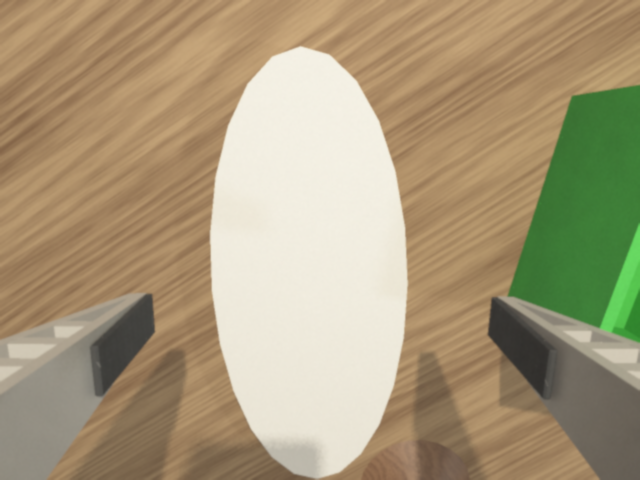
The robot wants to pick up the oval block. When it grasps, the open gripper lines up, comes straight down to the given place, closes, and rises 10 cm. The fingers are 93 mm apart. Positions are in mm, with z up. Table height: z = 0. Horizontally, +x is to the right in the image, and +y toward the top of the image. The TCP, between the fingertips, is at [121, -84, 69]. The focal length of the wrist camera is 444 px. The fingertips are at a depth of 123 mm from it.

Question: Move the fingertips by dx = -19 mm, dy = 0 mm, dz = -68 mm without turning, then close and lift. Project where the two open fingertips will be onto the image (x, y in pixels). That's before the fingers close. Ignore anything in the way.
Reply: [164, 251] and [383, 253]

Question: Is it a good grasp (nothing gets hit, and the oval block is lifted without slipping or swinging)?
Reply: No

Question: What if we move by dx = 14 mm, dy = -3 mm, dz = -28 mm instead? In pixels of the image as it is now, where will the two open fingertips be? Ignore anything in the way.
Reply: [225, 288] and [498, 291]

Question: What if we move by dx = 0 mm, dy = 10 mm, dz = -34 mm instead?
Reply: [186, 248] and [453, 251]

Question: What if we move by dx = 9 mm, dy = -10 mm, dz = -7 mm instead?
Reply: [195, 335] and [507, 338]

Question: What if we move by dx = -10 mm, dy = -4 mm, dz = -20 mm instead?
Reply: [145, 300] and [433, 303]

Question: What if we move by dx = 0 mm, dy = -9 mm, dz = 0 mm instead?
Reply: [157, 344] and [486, 346]
